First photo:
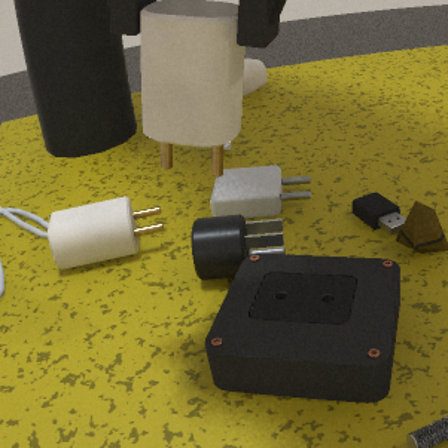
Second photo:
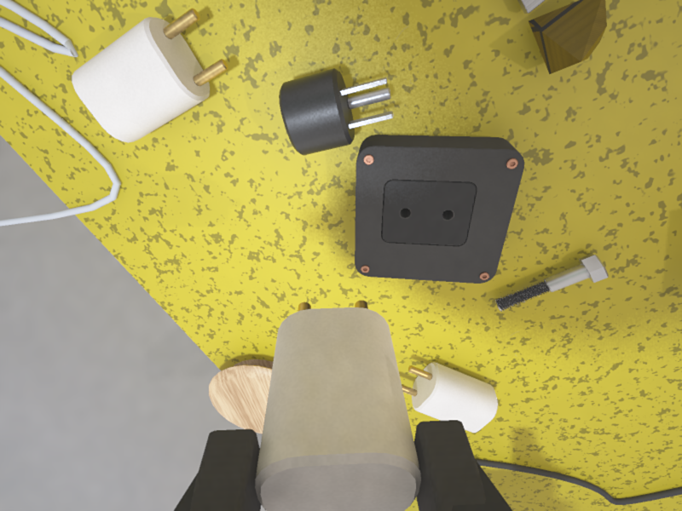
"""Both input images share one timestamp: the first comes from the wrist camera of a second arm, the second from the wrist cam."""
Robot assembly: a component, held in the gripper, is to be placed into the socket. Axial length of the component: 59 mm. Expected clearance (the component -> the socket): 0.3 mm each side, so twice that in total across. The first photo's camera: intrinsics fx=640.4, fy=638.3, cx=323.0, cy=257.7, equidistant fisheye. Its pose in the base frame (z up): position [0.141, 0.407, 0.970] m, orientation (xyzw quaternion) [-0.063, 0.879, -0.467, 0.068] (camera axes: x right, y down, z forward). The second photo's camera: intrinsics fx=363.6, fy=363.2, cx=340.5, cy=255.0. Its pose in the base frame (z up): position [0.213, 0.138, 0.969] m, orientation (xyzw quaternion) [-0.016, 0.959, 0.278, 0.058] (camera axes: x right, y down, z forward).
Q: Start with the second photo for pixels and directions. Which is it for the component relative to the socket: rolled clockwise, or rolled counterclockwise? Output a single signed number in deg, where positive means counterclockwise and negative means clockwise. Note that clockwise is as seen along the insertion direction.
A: 0
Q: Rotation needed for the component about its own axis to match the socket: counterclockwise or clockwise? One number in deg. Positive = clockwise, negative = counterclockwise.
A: 0
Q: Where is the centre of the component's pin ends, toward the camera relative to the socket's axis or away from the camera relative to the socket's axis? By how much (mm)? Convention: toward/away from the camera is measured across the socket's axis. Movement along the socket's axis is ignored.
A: 6.0 mm away
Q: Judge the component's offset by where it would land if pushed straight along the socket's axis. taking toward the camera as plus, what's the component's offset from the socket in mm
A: -6.0 mm
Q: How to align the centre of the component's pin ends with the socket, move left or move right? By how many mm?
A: 35.0 mm right
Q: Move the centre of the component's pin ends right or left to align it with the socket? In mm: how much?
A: 35.0 mm right
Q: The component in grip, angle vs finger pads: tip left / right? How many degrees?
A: 0 degrees
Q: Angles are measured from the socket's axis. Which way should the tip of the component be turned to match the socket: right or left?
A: Right
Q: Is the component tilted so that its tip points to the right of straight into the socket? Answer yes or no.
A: no
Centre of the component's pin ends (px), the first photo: (191, 171)
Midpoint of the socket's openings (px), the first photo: (304, 296)
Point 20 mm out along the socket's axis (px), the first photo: (300, 255)
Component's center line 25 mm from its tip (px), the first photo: (191, 105)
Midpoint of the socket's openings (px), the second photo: (426, 214)
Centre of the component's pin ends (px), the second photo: (332, 305)
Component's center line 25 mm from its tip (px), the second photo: (334, 362)
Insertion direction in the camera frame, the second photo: [0.12, -0.53, 0.84]
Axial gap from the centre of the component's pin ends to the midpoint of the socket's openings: 59.0 mm
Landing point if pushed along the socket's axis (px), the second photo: (350, 224)
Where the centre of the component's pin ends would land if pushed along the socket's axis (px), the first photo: (216, 302)
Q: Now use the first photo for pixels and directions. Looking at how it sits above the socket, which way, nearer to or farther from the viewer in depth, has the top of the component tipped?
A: Toward the viewer
